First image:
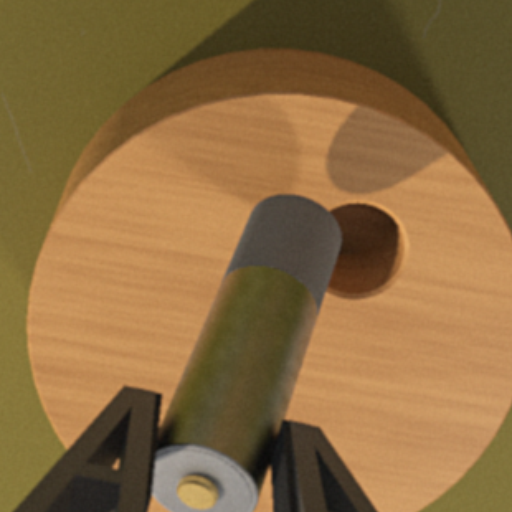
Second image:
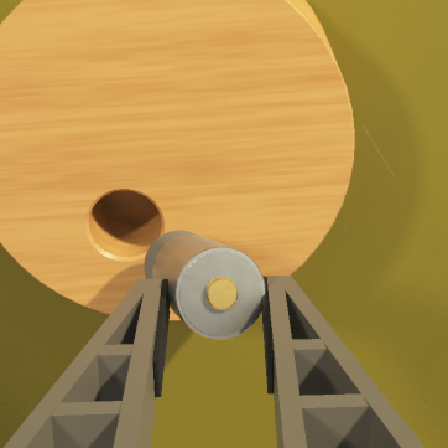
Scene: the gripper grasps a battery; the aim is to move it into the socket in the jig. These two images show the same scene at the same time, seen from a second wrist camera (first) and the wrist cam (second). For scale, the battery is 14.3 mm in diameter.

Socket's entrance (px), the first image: [356, 250]
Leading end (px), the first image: [295, 230]
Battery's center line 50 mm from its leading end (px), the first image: [199, 488]
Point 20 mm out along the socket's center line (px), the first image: [369, 300]
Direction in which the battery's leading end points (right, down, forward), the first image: [0.25, -0.57, 0.78]
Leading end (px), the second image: [178, 265]
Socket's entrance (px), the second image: [125, 225]
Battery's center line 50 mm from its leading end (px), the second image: [221, 293]
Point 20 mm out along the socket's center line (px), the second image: [114, 269]
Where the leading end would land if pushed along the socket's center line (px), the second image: [180, 243]
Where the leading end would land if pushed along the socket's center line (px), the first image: [291, 208]
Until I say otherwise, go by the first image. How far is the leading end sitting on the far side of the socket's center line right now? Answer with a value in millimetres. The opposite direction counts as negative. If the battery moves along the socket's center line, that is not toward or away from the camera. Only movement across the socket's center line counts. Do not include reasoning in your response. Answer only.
-9
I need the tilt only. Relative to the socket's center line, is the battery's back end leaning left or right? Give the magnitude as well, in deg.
Left, 19°
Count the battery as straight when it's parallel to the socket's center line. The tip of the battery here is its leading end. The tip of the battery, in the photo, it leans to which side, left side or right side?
right
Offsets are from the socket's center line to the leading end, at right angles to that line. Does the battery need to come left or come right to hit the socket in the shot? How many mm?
Right, 9 mm
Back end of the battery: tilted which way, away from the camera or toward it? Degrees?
Away from the camera, 15°
